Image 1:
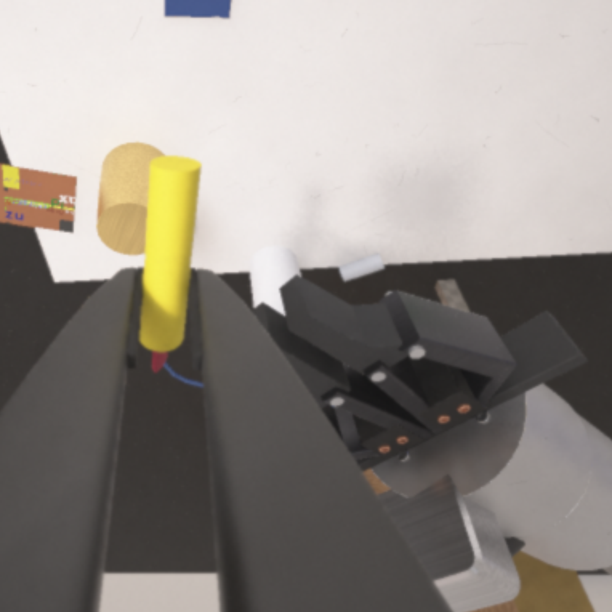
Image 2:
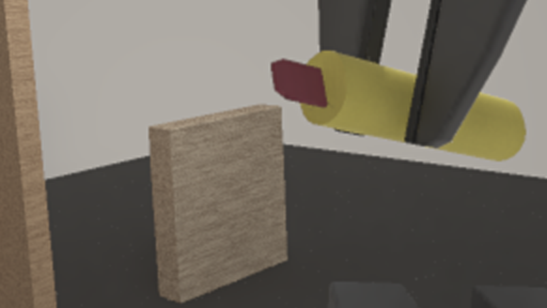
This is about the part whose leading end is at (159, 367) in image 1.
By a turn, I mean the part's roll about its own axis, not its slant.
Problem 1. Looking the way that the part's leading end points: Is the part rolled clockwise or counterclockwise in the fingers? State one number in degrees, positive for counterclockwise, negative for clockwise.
-28

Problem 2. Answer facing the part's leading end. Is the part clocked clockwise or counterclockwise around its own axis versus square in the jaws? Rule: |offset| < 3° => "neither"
Counterclockwise

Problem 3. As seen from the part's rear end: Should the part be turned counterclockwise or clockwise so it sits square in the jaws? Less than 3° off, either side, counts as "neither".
Counterclockwise

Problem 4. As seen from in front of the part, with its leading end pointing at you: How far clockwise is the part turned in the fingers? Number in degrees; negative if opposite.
-28
